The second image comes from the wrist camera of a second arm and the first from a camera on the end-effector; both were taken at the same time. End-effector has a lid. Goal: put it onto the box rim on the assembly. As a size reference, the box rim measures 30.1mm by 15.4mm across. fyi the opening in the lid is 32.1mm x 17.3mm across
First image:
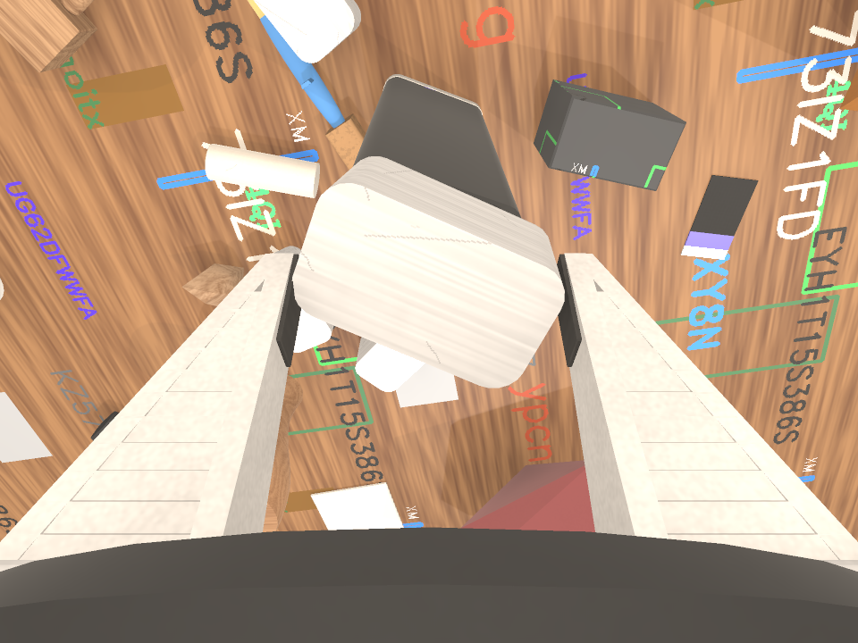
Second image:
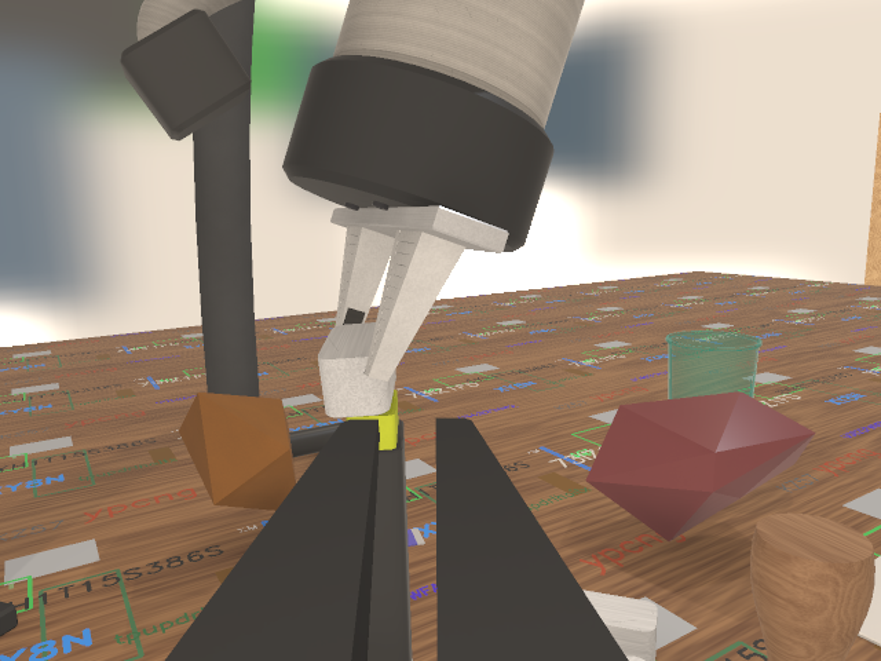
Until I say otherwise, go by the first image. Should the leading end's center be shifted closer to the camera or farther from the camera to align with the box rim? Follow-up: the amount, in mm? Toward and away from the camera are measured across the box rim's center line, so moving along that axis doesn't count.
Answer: Farther, 3 mm
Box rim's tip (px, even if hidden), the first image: (427, 256)
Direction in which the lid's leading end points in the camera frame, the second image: [0.08, 0.95, 0.31]
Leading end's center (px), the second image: (363, 394)
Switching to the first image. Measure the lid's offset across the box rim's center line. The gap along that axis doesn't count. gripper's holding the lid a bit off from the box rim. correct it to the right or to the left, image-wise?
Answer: to the left
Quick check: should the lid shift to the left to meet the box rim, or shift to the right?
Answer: It should shift to the left.
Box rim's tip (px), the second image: (373, 402)
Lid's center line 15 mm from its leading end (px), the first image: (428, 281)
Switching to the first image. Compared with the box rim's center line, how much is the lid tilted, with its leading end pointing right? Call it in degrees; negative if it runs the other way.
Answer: 6
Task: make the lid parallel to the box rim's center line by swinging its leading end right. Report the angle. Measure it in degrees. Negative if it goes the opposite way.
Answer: -6
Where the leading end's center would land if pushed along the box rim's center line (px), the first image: (437, 240)
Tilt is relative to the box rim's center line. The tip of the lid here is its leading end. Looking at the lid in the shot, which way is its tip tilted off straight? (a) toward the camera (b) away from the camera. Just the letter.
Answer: b
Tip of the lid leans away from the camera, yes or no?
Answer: Yes
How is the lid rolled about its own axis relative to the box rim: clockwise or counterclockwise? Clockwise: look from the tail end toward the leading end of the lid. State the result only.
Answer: Clockwise
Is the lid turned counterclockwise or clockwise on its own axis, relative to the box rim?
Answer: Clockwise
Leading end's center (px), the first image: (437, 247)
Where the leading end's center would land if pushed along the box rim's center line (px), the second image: (363, 402)
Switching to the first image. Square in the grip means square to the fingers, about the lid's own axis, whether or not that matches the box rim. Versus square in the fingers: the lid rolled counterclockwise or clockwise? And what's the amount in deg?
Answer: Clockwise, 23 degrees
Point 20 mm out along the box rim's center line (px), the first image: (427, 316)
